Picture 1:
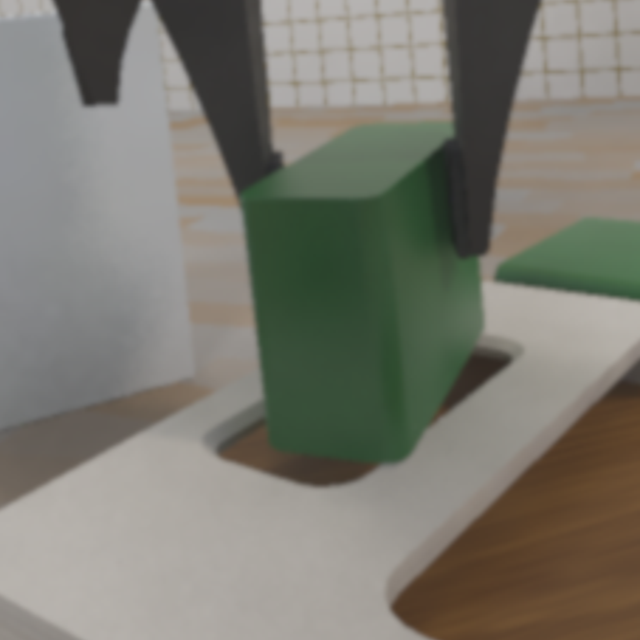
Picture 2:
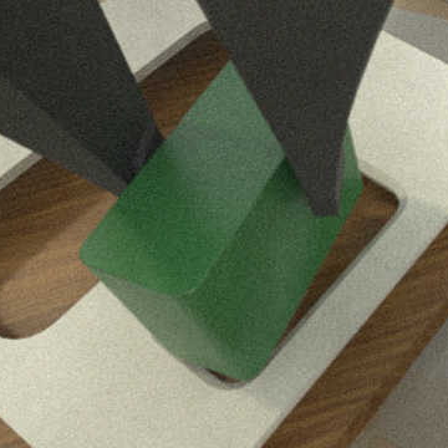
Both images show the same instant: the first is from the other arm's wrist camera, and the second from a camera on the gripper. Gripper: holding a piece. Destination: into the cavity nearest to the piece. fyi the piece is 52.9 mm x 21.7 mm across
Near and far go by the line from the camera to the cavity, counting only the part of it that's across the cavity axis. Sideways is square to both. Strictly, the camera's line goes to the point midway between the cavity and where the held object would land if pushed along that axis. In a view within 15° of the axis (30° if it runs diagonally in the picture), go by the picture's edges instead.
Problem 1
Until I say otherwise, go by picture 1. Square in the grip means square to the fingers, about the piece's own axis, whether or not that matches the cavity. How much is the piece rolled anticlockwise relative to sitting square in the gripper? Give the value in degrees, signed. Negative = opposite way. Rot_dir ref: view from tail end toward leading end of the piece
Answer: -20
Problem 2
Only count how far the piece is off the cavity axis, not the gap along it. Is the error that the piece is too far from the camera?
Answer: Yes
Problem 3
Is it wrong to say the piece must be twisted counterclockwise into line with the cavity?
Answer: Yes
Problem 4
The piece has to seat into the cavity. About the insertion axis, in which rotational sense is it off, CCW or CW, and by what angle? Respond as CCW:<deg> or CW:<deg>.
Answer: CCW:15
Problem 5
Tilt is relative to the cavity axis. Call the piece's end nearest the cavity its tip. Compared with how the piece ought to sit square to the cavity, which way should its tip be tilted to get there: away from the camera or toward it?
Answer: Toward it
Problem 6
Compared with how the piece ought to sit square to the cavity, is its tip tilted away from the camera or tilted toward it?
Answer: Away from the camera
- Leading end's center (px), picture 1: x=388, y=378
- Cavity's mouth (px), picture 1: x=374, y=390
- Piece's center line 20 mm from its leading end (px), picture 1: x=376, y=260
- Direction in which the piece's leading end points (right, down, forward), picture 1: [0.11, 0.99, 0.12]
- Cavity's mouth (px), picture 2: x=285, y=255
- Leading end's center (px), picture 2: x=272, y=258
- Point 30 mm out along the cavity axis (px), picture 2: x=245, y=179
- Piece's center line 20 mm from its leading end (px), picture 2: x=247, y=208
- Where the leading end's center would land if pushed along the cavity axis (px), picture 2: x=273, y=261
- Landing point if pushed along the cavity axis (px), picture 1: x=389, y=386
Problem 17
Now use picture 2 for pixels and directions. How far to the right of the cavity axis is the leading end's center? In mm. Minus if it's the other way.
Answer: -2.8
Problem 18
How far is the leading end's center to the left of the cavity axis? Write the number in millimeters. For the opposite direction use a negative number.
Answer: 2.8
